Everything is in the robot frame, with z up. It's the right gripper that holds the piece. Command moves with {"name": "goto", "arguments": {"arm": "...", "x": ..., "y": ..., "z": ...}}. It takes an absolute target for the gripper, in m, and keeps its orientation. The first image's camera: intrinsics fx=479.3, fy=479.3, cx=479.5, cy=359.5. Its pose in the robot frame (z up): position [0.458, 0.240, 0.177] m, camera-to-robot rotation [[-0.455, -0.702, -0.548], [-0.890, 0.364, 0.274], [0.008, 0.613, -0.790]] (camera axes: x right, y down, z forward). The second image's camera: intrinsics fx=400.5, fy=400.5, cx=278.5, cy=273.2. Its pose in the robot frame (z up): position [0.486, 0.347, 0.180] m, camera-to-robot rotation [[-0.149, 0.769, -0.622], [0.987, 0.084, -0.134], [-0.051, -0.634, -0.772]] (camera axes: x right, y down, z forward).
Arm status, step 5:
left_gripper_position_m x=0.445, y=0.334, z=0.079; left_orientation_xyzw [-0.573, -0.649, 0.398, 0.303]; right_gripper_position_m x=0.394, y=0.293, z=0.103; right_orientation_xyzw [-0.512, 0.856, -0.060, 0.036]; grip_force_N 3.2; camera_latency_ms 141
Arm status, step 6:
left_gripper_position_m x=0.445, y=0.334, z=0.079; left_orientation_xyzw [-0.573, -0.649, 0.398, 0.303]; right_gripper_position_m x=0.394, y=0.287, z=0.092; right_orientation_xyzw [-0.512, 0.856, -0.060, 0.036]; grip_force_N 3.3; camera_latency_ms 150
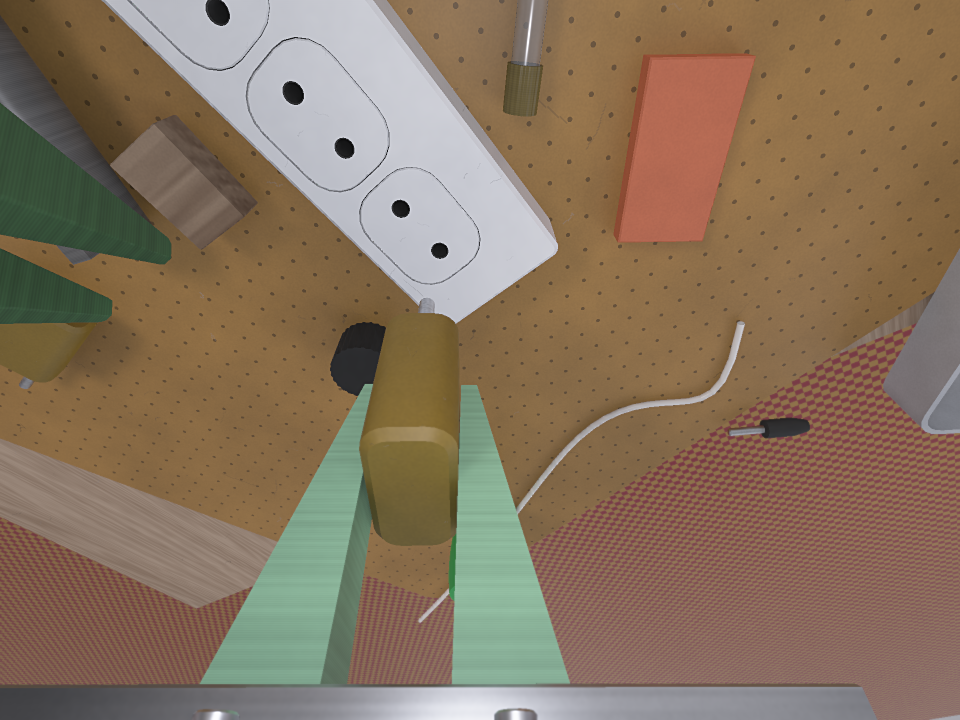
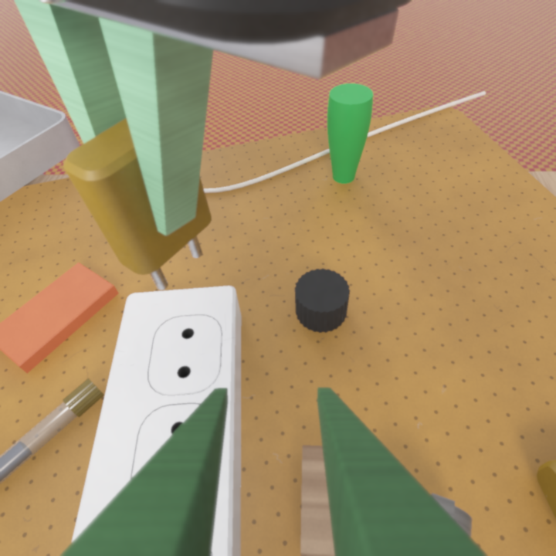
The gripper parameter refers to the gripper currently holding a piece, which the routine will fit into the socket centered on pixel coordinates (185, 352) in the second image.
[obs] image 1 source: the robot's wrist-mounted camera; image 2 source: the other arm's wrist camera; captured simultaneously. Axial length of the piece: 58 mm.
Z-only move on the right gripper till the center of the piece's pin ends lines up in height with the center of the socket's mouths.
{"name": "goto", "arguments": {"arm": "right", "x": 0.394, "y": 0.287, "z": 0.053}}
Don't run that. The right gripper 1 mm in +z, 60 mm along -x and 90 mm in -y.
{"name": "goto", "arguments": {"arm": "right", "x": 0.334, "y": 0.197, "z": 0.093}}
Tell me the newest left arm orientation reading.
[-0.573, -0.649, 0.398, 0.303]
